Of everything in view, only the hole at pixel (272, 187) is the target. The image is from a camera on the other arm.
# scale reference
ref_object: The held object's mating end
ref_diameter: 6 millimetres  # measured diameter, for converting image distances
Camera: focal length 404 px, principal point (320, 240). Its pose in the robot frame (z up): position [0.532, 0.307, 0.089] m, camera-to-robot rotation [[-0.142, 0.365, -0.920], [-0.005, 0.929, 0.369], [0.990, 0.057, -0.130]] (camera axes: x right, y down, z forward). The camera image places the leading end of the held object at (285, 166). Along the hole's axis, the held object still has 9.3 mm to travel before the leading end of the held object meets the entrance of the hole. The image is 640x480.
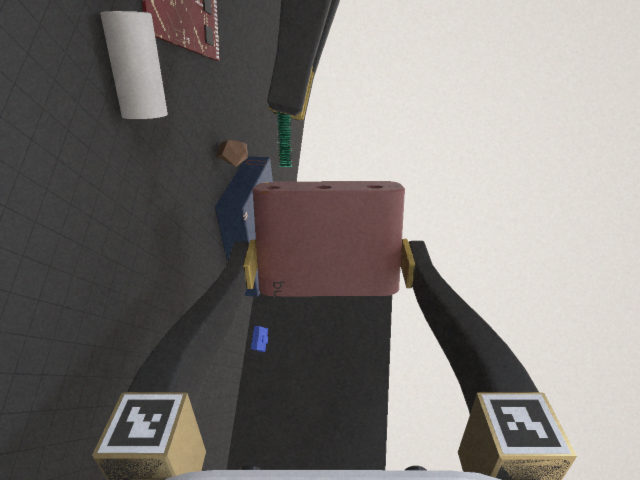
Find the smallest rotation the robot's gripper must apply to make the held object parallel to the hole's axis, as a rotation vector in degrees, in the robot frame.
[-1, 0, 7]

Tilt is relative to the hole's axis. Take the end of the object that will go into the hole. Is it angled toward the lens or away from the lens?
Toward the lens

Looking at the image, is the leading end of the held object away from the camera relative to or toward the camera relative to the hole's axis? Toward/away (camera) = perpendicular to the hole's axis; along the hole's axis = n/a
toward

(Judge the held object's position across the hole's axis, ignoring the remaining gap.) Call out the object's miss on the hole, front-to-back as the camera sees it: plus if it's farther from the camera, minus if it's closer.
-6 mm

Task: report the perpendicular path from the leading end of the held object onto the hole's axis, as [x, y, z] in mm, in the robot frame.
[-4.1, 0.4, -6.7]

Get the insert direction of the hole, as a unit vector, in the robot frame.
[0.05, 1.00, 0.02]

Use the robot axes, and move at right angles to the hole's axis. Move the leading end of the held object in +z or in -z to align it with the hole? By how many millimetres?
7 mm -z

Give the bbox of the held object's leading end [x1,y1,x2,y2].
[277, 166, 292, 167]

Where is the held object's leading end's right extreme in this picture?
(292, 166)

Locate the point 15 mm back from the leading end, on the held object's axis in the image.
(284, 127)

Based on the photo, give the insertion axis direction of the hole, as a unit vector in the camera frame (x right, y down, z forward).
[0.01, 0.95, 0.32]

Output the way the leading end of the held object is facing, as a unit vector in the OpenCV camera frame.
[0.01, 0.98, 0.20]

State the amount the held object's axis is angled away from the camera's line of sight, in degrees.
89

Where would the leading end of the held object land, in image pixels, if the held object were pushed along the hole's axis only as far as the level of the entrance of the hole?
(286, 189)

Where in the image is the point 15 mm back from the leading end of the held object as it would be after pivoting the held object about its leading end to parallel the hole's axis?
(283, 127)

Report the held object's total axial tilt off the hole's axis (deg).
7
